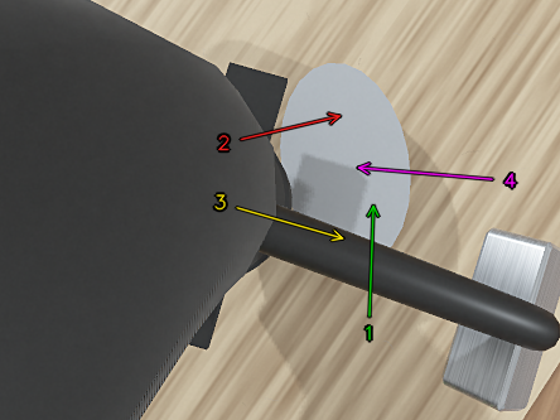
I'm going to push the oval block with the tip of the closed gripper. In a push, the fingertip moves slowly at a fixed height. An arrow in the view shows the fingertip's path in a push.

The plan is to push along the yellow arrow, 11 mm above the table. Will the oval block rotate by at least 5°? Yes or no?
Yes
